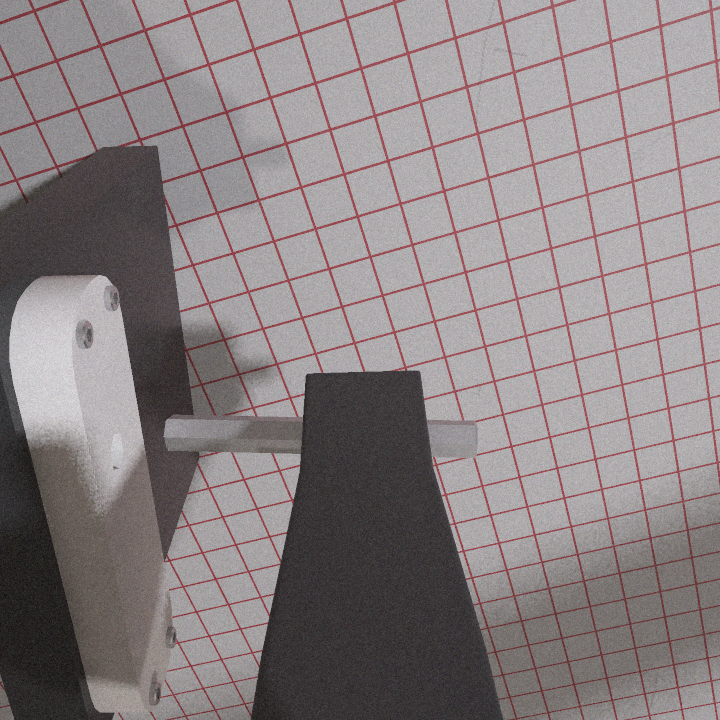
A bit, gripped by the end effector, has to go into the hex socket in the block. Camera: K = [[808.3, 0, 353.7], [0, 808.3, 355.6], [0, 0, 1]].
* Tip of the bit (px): (168, 432)
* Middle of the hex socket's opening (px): (117, 451)
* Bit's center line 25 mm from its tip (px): (307, 435)
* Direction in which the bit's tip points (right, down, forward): [-1.00, -0.01, 0.08]
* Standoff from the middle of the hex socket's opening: 7 mm
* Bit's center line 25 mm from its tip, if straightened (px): (307, 430)
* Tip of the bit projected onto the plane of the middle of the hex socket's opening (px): (127, 433)
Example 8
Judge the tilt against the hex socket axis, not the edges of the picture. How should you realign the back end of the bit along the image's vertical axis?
Tilt it up
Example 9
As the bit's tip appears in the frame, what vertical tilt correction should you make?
Tip tilted down
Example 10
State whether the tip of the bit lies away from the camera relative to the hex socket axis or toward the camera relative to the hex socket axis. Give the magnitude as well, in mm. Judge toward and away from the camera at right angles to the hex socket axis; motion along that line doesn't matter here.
6 mm away
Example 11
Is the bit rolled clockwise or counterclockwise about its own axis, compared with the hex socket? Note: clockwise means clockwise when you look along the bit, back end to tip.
Counterclockwise
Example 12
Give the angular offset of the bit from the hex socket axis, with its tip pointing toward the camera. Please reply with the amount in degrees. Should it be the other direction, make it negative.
-3
